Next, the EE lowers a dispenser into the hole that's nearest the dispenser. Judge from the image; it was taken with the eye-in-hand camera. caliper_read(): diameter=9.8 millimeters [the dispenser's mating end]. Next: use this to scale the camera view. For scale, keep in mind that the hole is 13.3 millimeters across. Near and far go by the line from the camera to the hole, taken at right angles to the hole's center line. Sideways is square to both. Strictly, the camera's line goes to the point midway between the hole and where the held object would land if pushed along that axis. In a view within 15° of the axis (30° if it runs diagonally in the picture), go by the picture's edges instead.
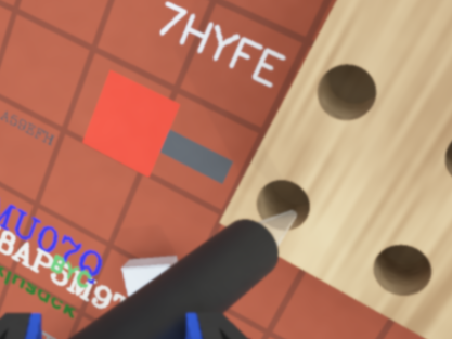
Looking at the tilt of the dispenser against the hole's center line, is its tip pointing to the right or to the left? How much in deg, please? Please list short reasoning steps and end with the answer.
Tip at (293, 214)
50 mm back along its center line: (184, 299)
If it were straight, that would be at (247, 299)
The difference has a component of 55.8 px to the left
At about 5.31 px/mm, that's 55.8 / 5.31 = 10.5 mm
Its rear end leans asin(10.5 / 50) = 12° that way, so its tip points to the right
=> 12° right
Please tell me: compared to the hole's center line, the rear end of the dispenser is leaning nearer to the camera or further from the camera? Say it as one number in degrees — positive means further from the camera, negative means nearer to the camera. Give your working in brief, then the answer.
Tip at (293, 214)
50 mm back along its center line: (184, 299)
If it were straight, that would be at (247, 299)
The difference has a component of 36.8 px further from the camera
At about 4.58 px/mm, that's 36.8 / 4.58 = 8.0 mm
Its rear end leans asin(8.0 / 50) = 9° that way, so its tip points nearer to the camera
=> 9
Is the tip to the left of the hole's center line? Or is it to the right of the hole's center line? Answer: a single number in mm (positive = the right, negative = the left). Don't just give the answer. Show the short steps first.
Tip at (293, 214), hole at (282, 205)
Gap along the axis ≈ 3.0 mm
Pushed straight in, it lands at (295, 210)
Its miss has a component of 13.1 px to the right
Scale that way ≈ 4.13 px/mm
Offset = 13.1 / 4.13 = 3.2 mm
=> 3.2
